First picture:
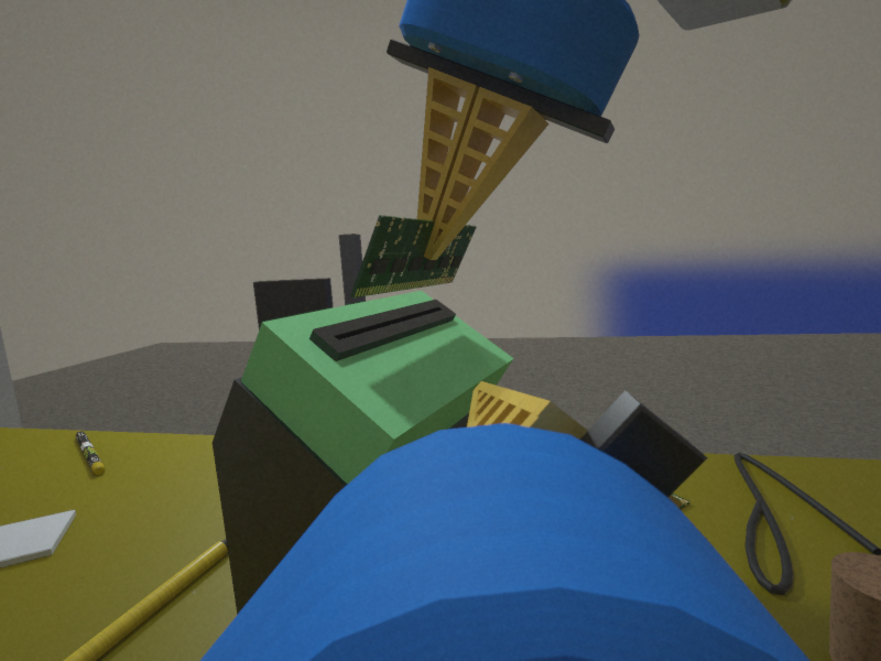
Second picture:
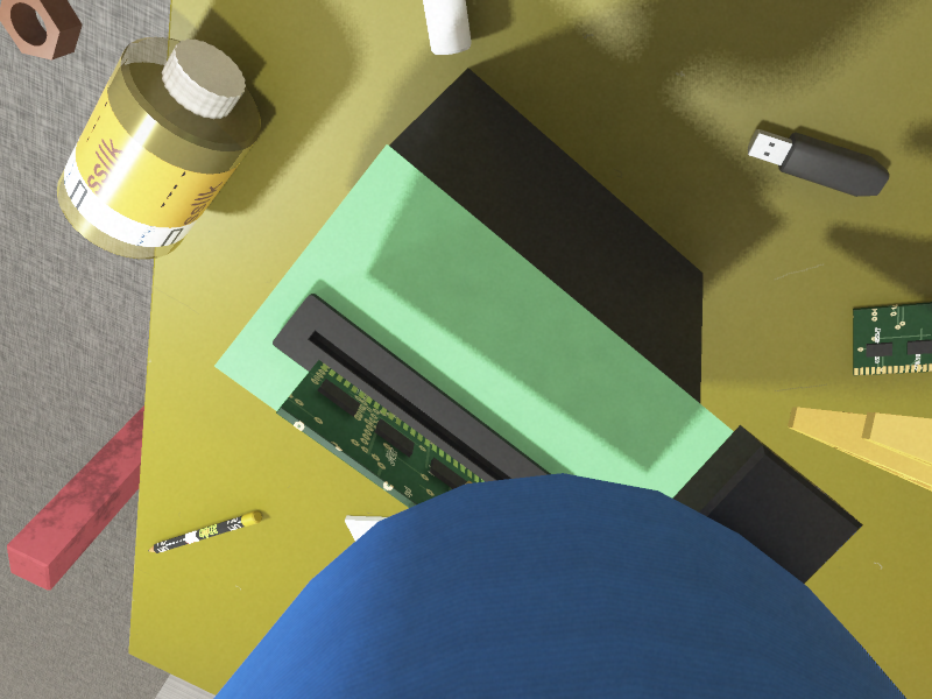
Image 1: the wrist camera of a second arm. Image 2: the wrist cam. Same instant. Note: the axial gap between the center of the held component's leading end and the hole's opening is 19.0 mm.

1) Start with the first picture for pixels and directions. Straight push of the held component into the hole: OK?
Not yet. Tilt the held component's tail end 4 deg right and 4 deg to the near side, pivoting on its leading end. Shift the held component 1.5 mm right and 3.7 mm to the far side. Then slide it straight in.
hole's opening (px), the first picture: [397, 320]
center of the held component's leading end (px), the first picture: [410, 288]
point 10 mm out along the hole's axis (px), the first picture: [406, 303]
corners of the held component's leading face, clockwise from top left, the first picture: [353, 295], [448, 281], [450, 283], [356, 297]
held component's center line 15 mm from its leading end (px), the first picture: [422, 258]
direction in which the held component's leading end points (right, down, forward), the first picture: [-0.38, 0.86, 0.34]
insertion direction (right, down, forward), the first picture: [-0.45, 0.80, 0.41]
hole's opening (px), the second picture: [452, 440]
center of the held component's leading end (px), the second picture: [472, 476]
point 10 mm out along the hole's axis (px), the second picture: [455, 453]
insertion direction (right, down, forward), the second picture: [-0.09, -0.16, 0.98]
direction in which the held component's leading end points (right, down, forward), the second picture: [0.00, -0.22, 0.98]
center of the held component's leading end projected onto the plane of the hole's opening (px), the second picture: [465, 449]
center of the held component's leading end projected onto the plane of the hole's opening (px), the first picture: [393, 321]
